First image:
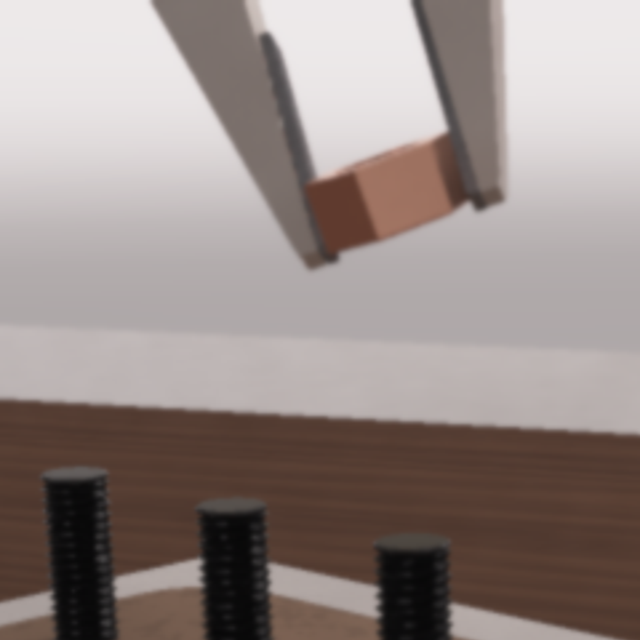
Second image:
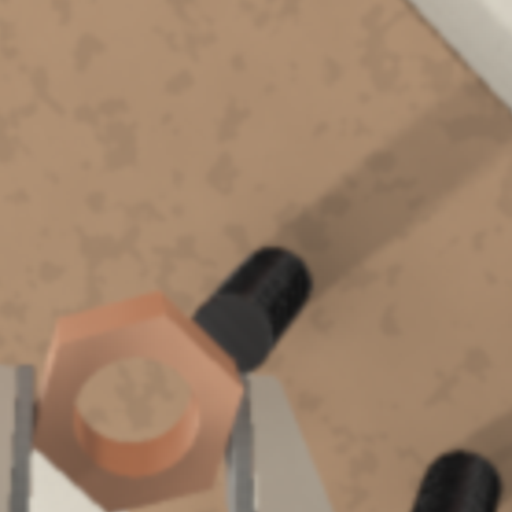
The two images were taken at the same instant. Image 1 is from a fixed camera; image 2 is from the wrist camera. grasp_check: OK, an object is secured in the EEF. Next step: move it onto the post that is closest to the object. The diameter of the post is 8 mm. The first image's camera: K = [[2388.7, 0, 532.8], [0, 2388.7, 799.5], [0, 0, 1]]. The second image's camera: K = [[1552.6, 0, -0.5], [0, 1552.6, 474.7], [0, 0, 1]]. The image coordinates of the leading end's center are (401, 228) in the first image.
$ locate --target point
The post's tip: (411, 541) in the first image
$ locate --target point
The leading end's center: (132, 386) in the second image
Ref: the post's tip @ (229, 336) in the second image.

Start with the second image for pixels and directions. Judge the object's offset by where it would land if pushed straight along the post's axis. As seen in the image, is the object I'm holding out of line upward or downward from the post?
upward
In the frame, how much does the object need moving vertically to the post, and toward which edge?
5.0 mm, toward the bottom edge
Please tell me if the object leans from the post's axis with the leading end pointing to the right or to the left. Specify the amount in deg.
19° left
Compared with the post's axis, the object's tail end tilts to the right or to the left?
right
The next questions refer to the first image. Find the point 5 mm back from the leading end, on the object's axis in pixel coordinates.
(382, 176)
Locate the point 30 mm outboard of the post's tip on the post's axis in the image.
(403, 235)
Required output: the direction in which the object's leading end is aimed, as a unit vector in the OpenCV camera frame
[0.33, 0.89, 0.31]
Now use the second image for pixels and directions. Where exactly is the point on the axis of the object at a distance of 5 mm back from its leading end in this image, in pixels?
(135, 409)
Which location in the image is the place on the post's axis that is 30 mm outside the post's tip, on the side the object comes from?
(136, 446)
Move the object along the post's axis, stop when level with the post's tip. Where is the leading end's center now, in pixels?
(231, 282)
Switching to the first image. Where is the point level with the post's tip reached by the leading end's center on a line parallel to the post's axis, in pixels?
(410, 552)
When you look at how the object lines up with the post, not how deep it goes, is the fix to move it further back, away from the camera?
Yes
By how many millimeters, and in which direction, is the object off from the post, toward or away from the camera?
5.0 mm toward the camera
